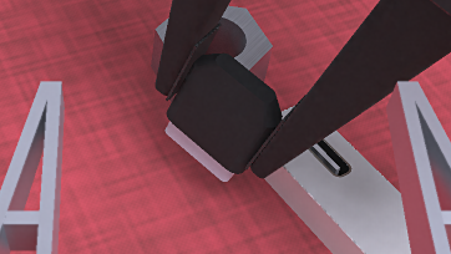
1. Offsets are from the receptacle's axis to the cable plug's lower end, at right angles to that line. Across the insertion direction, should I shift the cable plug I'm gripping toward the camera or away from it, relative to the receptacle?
I should shift it away from the camera.

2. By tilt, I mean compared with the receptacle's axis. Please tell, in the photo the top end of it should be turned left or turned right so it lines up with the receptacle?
left

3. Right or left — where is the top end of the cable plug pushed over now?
It is pushed over to the right.

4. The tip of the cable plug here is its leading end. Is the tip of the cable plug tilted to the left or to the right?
The tip is tilted to the left.

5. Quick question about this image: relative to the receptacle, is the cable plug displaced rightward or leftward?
It's displaced leftward.

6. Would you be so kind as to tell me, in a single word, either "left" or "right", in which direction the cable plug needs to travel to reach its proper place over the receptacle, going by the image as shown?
right

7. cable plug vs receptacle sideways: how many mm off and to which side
38 mm, left

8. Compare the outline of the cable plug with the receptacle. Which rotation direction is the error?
Counterclockwise

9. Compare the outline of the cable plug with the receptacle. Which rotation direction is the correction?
Clockwise

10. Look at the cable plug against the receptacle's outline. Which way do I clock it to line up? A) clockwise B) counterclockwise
A
